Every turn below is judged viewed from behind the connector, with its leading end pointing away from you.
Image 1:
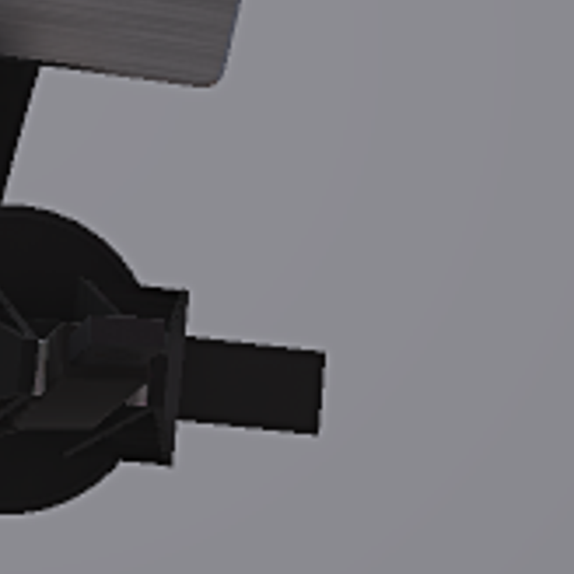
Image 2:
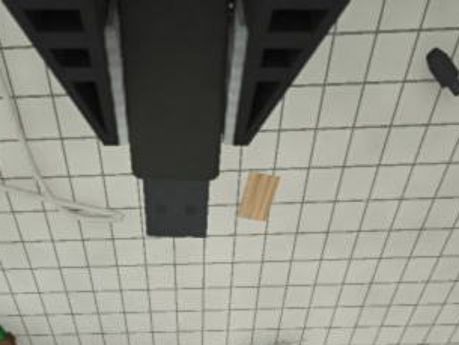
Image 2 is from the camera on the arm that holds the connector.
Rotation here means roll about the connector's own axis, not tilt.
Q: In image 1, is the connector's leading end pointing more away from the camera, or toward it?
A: toward

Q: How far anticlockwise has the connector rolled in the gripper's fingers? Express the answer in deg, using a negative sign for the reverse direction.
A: -5

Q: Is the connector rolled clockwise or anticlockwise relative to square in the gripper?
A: clockwise

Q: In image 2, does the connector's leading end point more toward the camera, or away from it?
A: away
